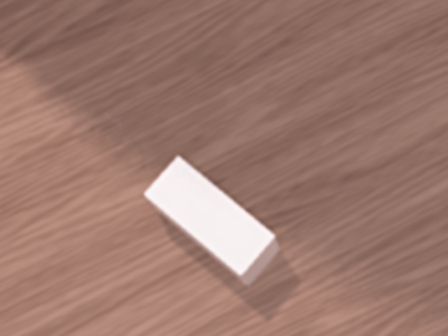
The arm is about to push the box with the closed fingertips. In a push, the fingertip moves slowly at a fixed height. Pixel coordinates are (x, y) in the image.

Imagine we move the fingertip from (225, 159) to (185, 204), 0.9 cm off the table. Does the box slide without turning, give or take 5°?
No
